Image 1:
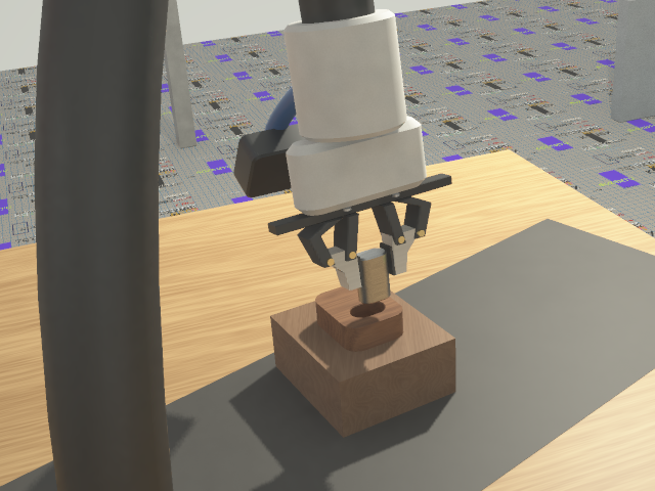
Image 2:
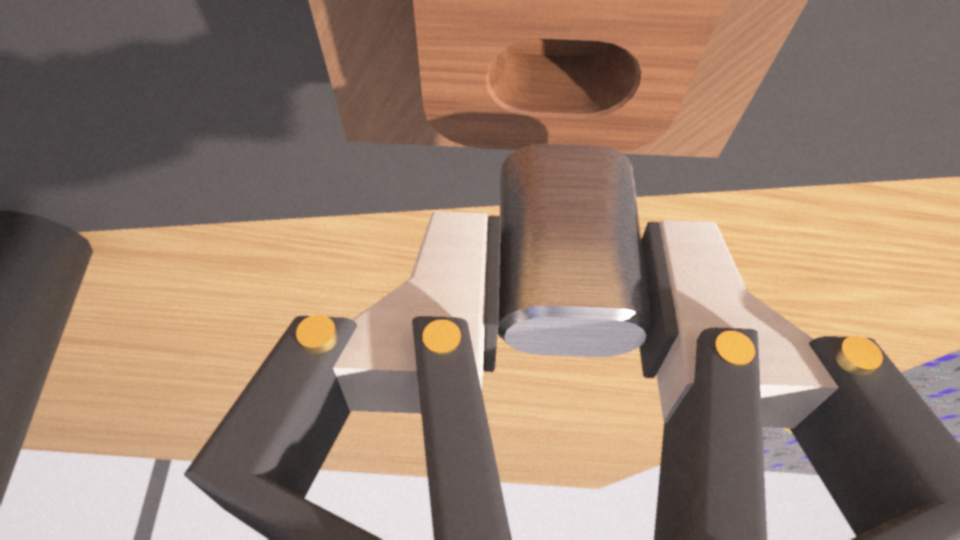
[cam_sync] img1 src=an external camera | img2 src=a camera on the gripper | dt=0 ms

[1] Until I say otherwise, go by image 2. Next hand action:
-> Swing the held piece's tail end 5.4 deg further from the camera, pivoting on its leading end. Move the held piece 8.3 mm nearer to the camera. Then guide it straight in.
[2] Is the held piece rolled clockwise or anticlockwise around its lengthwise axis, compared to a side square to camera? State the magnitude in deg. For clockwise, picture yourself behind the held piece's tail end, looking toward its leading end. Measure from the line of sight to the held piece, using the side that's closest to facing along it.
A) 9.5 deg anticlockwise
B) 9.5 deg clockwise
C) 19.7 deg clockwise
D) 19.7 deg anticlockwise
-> B
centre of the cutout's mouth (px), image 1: (367, 309)
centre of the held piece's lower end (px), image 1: (374, 298)
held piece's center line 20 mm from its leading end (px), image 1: (371, 269)
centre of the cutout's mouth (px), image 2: (562, 81)
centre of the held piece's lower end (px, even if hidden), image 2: (565, 169)
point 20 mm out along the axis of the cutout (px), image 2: (565, 183)
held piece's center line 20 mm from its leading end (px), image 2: (571, 271)
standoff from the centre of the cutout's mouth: 11.2 mm
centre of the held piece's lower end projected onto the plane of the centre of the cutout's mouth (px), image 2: (563, 116)
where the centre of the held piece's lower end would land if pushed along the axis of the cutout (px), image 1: (375, 313)
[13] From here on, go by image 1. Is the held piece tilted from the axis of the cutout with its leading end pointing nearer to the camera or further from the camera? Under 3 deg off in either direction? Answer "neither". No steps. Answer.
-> nearer
